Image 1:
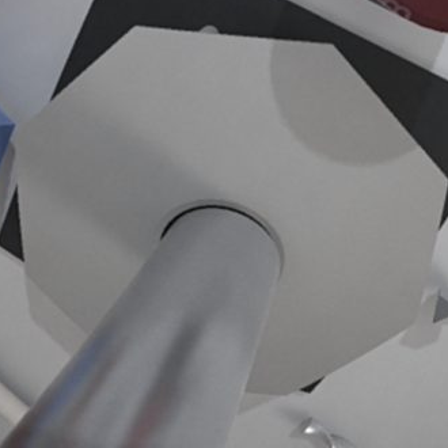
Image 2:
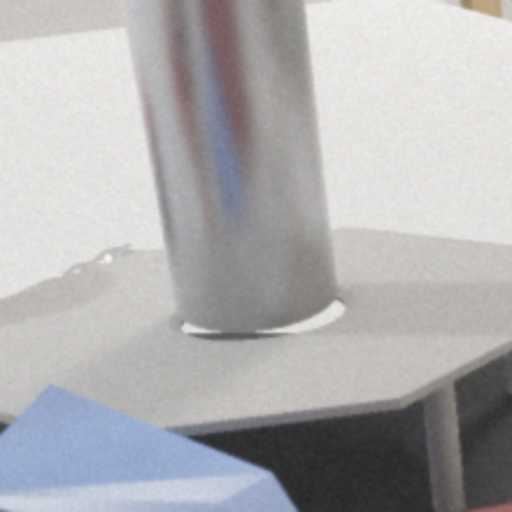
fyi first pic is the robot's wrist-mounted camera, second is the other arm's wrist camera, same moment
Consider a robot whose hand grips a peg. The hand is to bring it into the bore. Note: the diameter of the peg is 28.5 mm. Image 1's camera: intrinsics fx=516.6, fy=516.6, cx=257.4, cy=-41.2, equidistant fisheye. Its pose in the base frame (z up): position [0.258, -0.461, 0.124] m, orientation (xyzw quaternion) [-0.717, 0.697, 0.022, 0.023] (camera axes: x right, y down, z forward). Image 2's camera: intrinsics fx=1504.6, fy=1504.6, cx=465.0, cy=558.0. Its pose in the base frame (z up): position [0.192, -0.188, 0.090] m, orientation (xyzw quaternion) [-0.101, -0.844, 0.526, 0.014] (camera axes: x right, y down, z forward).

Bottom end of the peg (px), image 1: (220, 259)
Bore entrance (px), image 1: (216, 256)
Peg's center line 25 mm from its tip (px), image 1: (189, 320)
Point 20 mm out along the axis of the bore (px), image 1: (203, 305)
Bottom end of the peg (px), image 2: (257, 298)
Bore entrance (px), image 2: (262, 310)
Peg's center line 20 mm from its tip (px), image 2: (241, 187)
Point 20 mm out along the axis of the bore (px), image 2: (245, 195)
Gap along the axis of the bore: 1.8 mm
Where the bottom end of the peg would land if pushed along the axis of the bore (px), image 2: (258, 308)
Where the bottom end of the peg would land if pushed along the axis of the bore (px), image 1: (221, 255)
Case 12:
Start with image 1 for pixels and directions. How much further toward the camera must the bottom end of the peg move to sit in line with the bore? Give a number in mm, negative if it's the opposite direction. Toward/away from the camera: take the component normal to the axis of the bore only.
-0.9
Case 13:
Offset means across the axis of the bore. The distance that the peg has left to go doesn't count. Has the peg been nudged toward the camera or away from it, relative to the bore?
Toward it
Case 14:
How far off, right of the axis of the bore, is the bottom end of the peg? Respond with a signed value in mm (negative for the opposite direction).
1.1
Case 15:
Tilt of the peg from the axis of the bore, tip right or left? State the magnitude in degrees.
6.7° right
